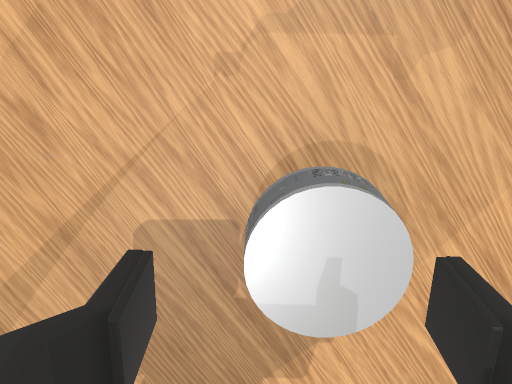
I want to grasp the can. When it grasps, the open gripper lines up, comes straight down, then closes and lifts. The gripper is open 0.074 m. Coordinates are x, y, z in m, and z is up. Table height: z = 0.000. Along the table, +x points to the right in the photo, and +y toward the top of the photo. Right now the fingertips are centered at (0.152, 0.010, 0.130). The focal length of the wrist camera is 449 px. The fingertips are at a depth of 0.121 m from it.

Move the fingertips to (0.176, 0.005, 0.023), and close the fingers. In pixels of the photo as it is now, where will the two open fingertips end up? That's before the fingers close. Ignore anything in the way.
(251, 181) and (400, 184)

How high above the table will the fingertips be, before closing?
0.023 m

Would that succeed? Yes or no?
No
